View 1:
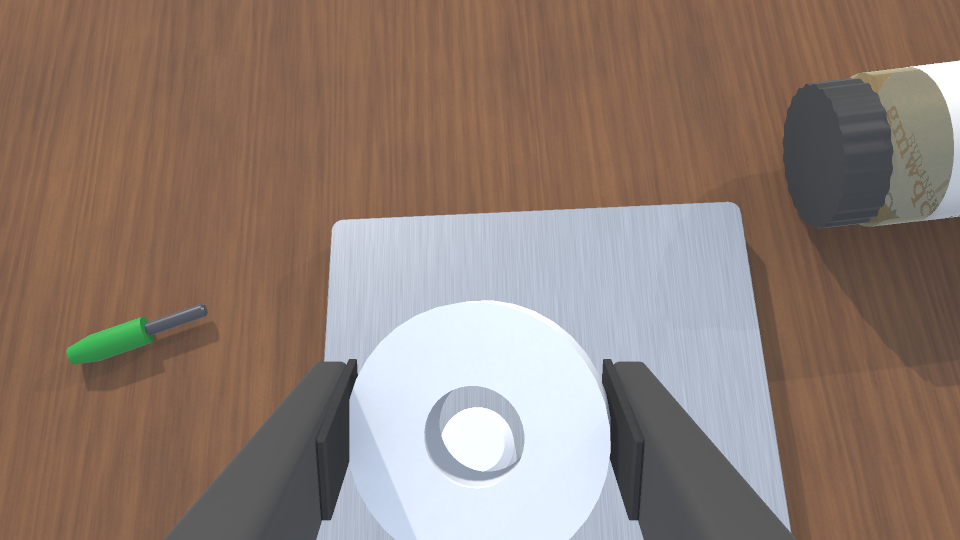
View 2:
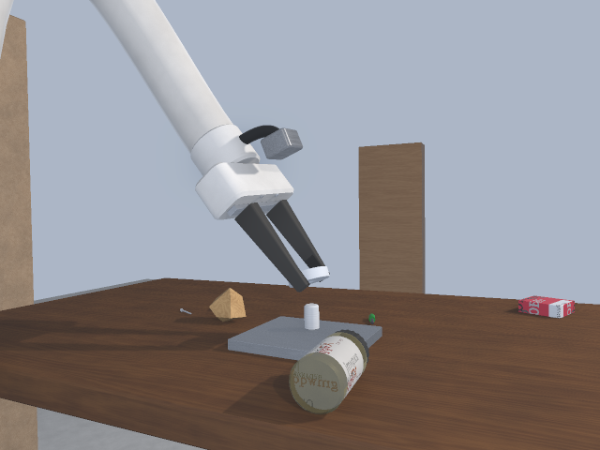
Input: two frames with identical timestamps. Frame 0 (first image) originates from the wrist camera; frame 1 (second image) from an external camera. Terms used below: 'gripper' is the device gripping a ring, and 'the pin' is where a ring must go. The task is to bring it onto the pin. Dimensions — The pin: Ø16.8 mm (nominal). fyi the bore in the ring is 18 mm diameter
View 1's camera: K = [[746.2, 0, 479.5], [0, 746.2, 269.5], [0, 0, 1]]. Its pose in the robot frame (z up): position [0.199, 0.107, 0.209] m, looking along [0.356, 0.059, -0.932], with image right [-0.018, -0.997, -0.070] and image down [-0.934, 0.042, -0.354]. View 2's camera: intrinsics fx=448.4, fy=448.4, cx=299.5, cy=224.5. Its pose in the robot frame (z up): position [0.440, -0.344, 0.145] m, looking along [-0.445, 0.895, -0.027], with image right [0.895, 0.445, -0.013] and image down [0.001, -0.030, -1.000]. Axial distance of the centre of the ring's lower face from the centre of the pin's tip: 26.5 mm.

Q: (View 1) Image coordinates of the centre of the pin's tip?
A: [476, 443]

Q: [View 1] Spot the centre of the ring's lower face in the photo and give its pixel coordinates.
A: [485, 424]

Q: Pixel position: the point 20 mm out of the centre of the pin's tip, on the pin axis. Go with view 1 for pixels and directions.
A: [468, 429]

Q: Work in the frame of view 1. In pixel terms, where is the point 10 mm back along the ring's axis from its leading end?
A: [475, 435]

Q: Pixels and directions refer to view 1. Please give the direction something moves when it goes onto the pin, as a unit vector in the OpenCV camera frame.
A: [0.07, 0.35, 0.93]

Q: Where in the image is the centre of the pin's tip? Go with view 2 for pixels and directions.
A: [311, 304]

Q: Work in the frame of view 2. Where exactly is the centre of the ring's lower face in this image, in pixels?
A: [309, 282]

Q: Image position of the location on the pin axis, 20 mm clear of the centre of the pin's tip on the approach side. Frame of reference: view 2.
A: [311, 287]

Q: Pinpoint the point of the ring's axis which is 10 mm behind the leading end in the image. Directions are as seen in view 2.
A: [307, 273]

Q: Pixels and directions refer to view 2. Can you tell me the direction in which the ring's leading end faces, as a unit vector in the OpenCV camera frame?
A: [0.26, 0.94, -0.23]

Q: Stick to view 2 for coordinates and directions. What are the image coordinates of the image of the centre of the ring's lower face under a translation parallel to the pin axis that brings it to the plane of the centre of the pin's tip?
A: [310, 305]

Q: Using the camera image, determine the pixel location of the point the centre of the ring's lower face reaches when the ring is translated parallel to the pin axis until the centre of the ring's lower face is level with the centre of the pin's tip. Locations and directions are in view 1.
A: [492, 443]

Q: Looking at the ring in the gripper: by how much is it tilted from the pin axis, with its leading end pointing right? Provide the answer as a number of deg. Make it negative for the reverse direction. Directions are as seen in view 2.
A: 15

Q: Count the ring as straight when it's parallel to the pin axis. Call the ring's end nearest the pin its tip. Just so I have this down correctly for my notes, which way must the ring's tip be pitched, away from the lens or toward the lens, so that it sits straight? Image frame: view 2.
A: Away

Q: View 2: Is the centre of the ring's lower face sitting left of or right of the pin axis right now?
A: Left

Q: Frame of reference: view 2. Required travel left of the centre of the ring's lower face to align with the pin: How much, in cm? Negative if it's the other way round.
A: -0.18

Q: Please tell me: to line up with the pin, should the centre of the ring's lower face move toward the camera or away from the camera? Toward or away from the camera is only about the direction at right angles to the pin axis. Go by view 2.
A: Away

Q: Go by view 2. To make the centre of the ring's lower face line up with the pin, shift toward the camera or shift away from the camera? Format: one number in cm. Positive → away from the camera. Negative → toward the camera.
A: 0.33

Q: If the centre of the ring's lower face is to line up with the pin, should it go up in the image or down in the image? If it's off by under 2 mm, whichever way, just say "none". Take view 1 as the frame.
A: none
